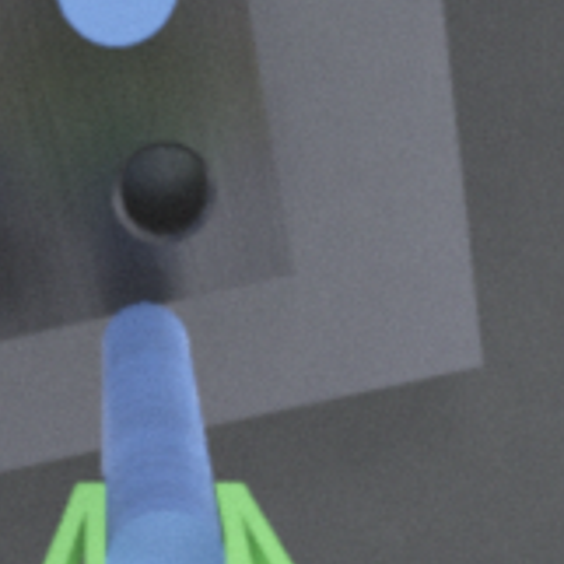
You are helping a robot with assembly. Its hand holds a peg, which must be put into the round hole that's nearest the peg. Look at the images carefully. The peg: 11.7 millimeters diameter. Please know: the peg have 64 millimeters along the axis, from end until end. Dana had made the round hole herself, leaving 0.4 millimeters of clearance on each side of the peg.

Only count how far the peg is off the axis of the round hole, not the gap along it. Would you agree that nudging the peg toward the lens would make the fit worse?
No
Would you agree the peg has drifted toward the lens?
No
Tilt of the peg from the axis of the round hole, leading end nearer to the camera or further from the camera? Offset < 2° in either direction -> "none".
none
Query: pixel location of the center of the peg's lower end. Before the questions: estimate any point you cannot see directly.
[144, 344]
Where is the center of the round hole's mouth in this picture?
[164, 194]
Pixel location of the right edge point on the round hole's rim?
[209, 186]
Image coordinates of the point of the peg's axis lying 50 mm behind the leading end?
[159, 500]
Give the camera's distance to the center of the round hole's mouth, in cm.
19.7 cm
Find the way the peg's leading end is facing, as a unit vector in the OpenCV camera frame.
[-0.01, -0.45, 0.89]
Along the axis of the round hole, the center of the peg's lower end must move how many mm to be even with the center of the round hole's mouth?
Can't tell exactly when looking along the axis: probably 0 to 16 mm. A look from the side would help.
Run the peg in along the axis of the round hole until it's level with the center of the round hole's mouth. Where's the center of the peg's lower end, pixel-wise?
[141, 316]
